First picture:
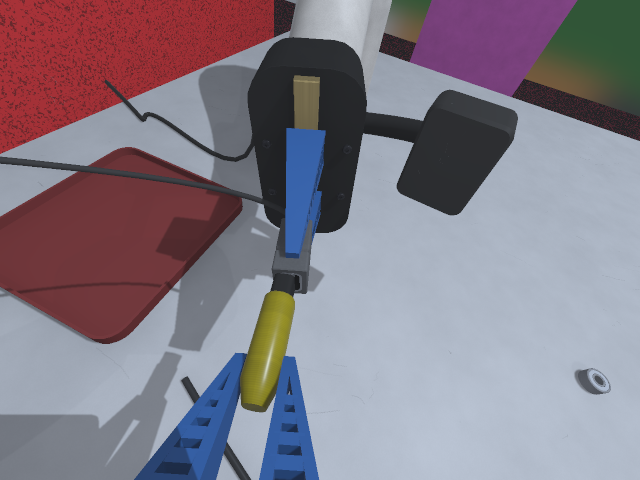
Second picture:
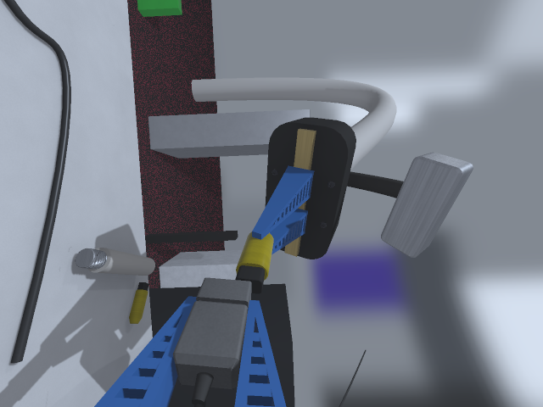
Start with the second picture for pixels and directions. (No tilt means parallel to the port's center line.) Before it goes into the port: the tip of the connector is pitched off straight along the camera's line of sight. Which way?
Toward the lens
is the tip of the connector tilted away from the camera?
no
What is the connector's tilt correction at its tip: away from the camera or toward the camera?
The tip needs 4° away from the camera.
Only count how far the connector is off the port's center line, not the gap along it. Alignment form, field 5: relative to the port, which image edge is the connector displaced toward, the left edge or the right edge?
Right edge
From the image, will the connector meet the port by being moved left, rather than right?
Yes
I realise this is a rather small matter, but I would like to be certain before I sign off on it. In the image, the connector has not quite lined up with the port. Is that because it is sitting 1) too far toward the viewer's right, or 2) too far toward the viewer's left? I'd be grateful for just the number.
1
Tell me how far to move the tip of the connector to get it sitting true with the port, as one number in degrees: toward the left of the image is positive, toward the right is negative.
-3°
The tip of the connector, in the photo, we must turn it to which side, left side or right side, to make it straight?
right
